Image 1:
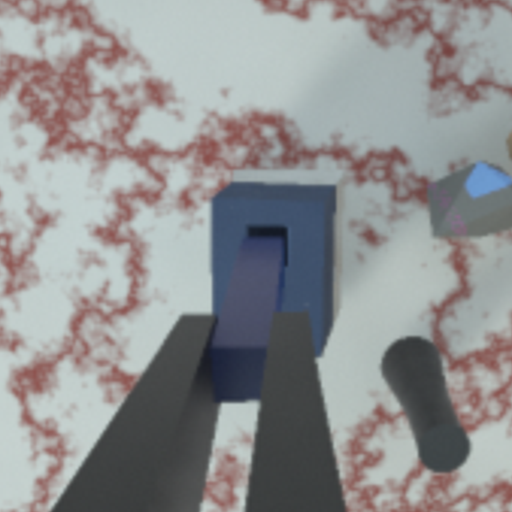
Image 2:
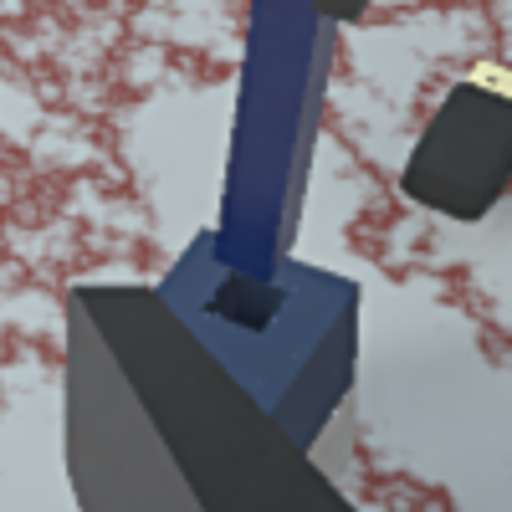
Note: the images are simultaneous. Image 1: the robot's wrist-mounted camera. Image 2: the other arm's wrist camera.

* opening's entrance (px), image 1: (267, 246)
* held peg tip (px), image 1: (263, 258)
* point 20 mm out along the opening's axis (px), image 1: (251, 267)
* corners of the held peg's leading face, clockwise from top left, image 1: (242, 238), (283, 237), (284, 277), (243, 278)
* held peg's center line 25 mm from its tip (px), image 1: (257, 290)
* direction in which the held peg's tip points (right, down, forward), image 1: [0.00, -0.31, 0.95]
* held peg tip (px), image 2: (253, 251)
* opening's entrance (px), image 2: (247, 299)
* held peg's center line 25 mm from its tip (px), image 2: (273, 138)
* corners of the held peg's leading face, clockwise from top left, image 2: (239, 218), (296, 242), (268, 284), (211, 259)
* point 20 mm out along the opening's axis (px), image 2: (246, 208)
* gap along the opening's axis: 0.0114 m
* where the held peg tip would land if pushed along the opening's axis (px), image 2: (254, 302)
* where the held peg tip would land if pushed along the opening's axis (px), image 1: (272, 246)
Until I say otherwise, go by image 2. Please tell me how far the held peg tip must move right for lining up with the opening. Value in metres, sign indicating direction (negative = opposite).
-0.0010
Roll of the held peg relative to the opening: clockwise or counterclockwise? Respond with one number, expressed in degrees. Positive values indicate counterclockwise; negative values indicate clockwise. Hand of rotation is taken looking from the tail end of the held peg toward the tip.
2
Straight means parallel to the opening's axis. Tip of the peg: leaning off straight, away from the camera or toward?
Away
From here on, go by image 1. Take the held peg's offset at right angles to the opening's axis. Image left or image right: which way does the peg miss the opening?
Image right
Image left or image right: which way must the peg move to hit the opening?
Image left
